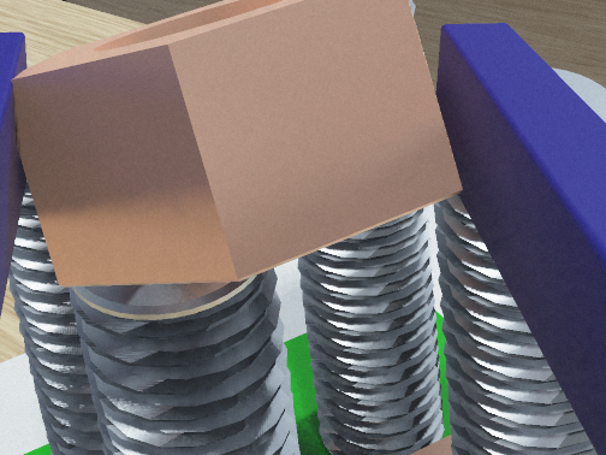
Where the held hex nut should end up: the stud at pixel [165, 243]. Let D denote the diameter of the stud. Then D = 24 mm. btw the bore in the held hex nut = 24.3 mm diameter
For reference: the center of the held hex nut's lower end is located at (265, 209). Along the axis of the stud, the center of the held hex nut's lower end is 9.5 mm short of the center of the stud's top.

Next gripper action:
Swing the held hex nut's top 7° to the right and 21° nearer to the camera, pivoting on its bottom. Shift the held hex nut 11.1 mm to the left and 10.6 mm further from the camera. Then slide it straight on.
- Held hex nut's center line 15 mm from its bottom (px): (223, 67)
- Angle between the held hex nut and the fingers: 108°
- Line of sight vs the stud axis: 55°
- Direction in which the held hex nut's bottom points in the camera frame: [0.29, 0.96, 0.03]
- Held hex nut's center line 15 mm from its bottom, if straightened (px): (247, 78)
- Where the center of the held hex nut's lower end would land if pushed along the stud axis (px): (276, 286)
